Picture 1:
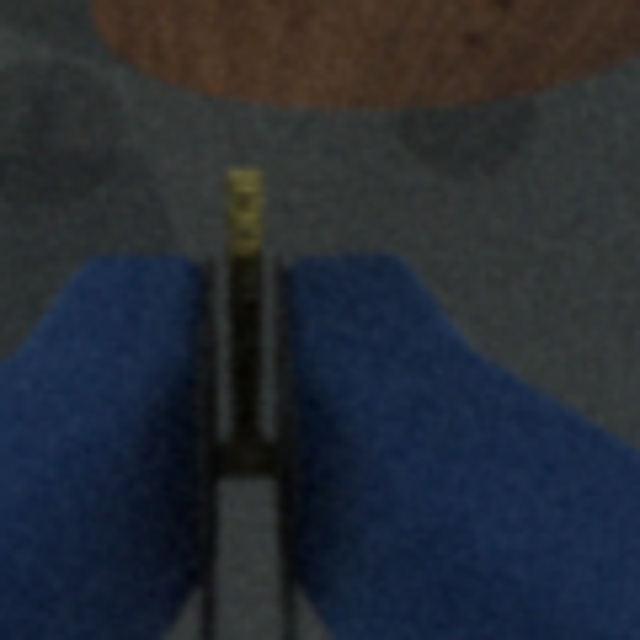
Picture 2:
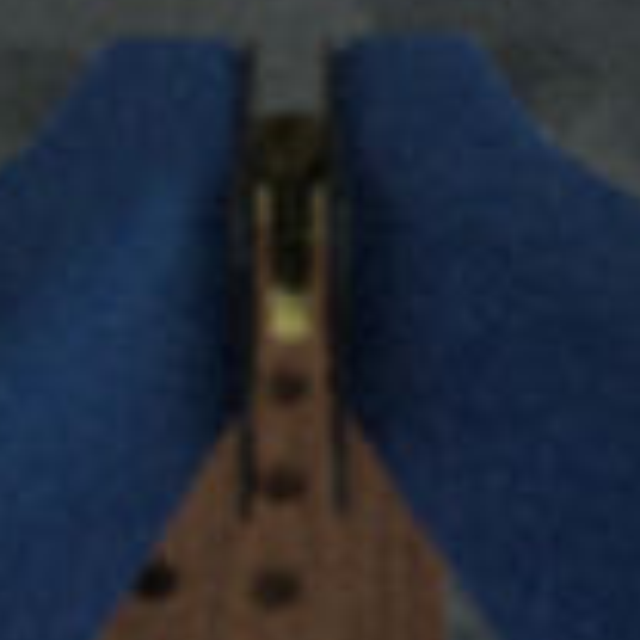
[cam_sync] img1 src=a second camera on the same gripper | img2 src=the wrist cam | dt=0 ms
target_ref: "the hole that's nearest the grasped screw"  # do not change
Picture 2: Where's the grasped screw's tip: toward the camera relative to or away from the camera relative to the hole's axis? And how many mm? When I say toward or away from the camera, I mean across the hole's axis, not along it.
0.5 mm toward
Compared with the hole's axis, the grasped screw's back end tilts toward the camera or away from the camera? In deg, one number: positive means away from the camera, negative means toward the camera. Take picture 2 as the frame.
0
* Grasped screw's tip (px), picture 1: (244, 174)
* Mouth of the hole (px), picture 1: (249, 41)
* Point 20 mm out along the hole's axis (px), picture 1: (250, 288)
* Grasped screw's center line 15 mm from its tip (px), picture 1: (245, 368)
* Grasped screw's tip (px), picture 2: (291, 323)
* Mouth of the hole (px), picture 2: (285, 383)
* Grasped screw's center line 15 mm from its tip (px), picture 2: (290, 212)
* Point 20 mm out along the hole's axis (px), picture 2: (284, 256)
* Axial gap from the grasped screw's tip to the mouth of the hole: 11.2 mm
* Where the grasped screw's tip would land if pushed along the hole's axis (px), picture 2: (291, 389)
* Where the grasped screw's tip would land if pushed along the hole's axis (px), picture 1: (243, 39)
